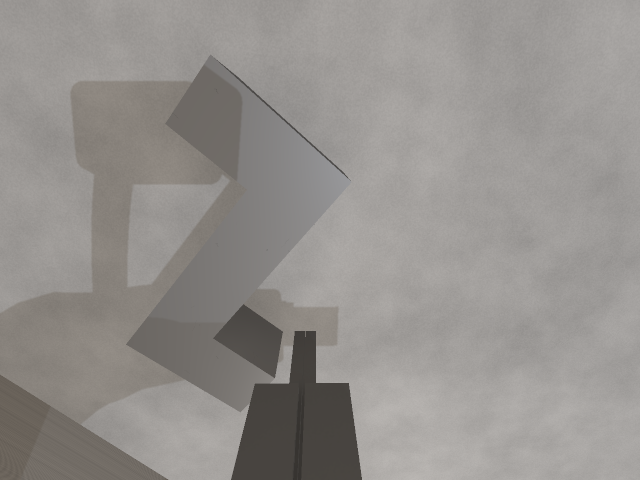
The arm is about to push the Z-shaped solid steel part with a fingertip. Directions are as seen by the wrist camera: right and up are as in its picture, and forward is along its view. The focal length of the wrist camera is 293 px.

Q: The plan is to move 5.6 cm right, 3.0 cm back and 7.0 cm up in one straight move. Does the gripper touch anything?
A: No

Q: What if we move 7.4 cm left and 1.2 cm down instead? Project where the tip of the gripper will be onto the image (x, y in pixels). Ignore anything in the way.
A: (145, 368)

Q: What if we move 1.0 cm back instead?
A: (304, 350)

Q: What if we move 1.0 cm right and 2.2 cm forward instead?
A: (325, 327)

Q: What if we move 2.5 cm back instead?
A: (302, 365)
